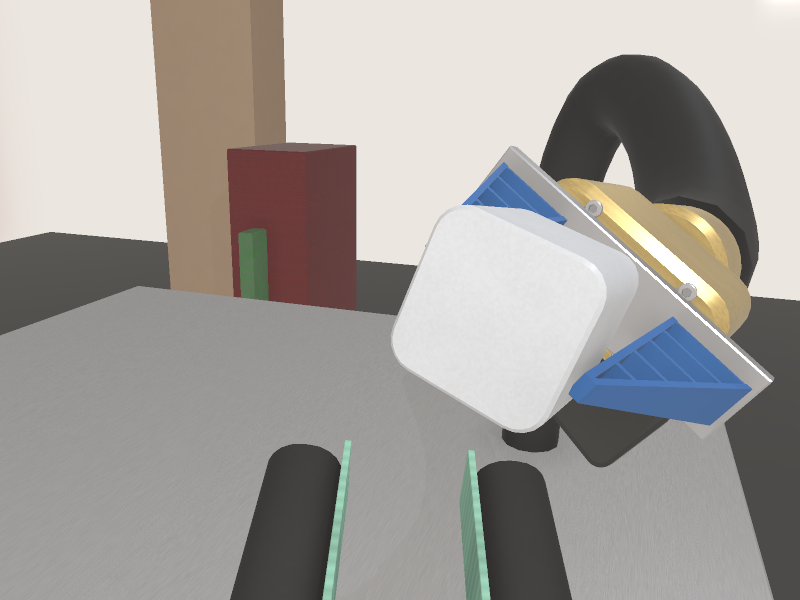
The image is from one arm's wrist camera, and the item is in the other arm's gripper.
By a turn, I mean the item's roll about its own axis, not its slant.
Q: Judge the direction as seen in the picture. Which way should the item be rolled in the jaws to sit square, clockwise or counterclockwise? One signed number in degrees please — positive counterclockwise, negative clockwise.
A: -17
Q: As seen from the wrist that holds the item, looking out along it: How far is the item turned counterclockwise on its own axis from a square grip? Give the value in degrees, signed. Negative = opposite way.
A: -17
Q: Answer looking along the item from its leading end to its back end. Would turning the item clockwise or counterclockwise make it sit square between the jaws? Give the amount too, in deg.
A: Clockwise, 17°
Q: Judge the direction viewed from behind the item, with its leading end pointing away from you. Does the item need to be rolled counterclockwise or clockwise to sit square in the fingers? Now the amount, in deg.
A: Counterclockwise, 17°
